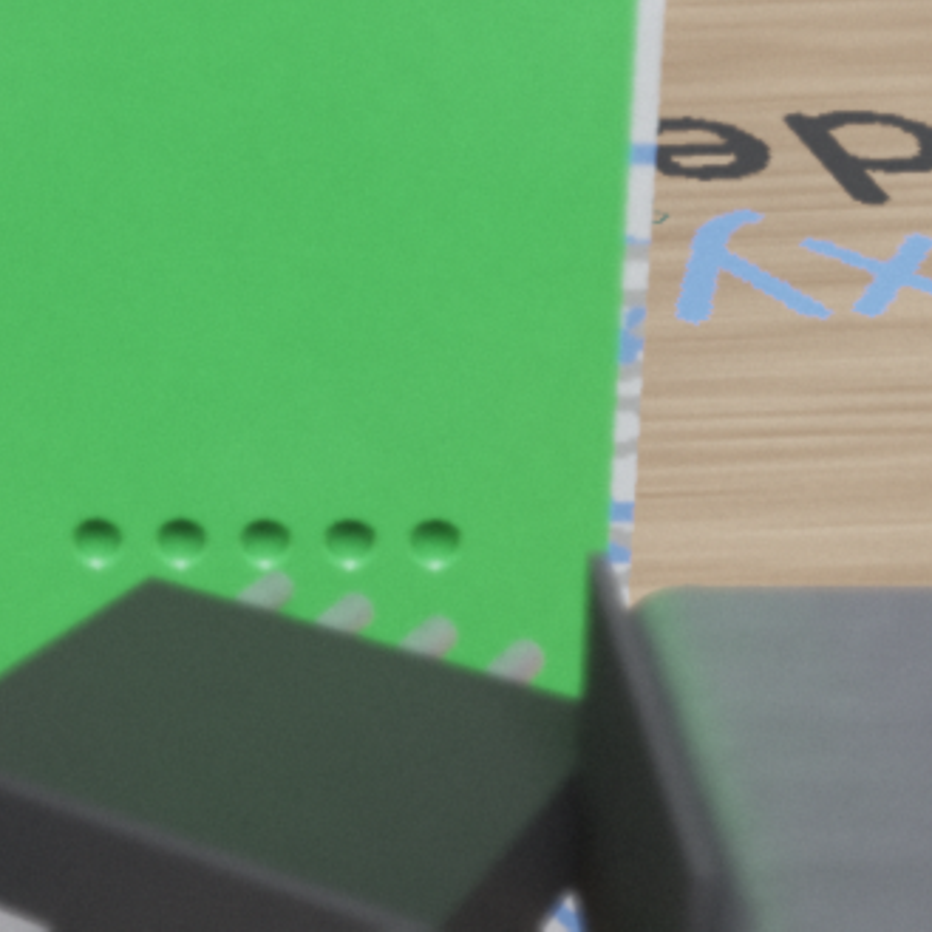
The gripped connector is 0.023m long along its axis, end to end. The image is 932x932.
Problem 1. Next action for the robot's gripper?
Tilt the gripped connector's tail end 27° to the right and 18° further from the camera, pivoting on its tip. Move the gripped connector 0.64 cm to the left and 0.12 cm nearer to the camera. Then guide it straight in.
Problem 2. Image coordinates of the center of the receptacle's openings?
(265, 542)
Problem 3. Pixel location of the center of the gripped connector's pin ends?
(440, 633)
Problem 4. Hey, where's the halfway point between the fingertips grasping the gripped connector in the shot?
(244, 719)
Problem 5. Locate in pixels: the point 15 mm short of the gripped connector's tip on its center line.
(267, 787)
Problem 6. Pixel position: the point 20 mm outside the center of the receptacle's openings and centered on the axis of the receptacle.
(297, 895)
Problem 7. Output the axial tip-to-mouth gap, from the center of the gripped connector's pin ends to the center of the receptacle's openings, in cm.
0.56 cm
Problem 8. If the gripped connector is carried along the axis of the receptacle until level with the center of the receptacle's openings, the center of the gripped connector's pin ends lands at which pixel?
(422, 549)
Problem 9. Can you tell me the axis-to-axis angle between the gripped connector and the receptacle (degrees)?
32°
